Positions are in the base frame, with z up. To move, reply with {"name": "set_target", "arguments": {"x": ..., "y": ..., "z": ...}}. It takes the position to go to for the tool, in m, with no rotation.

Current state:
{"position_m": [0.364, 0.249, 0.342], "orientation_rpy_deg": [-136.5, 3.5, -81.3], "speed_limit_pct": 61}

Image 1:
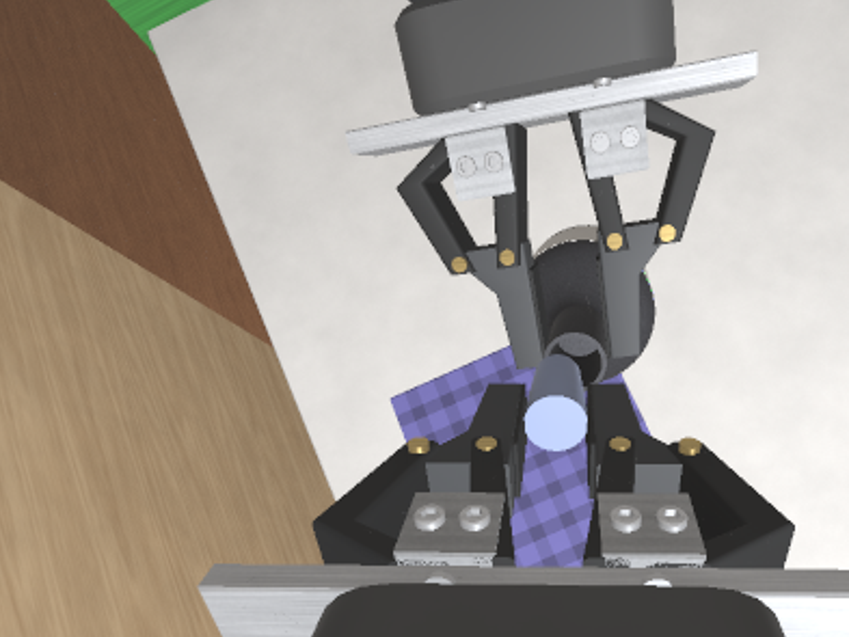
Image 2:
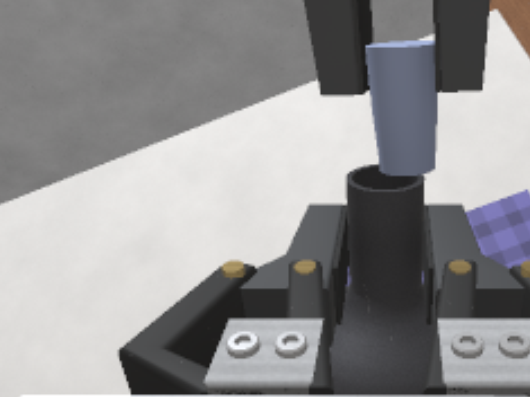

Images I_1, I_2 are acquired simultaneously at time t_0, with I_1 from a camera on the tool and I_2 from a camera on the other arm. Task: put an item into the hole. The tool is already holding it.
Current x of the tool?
0.364 m
